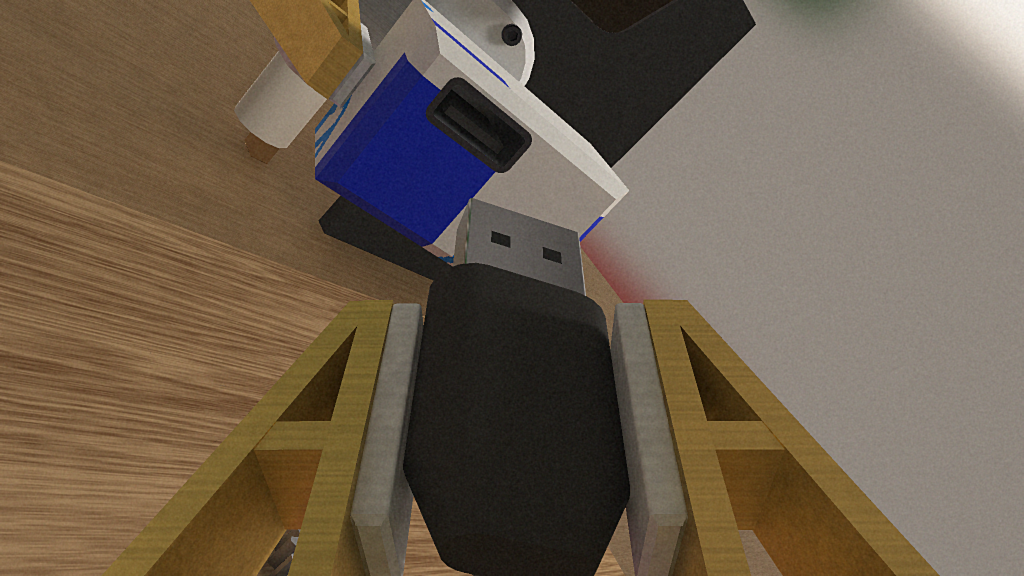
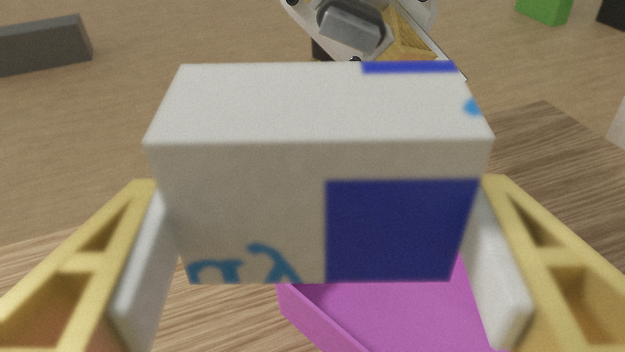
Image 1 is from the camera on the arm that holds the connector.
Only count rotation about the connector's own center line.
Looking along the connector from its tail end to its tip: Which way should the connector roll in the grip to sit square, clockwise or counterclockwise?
Counterclockwise
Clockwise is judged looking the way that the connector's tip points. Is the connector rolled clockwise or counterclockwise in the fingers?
Clockwise
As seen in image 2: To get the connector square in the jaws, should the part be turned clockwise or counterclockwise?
Clockwise
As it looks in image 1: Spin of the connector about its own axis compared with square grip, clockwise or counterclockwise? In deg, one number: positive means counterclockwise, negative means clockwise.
-21
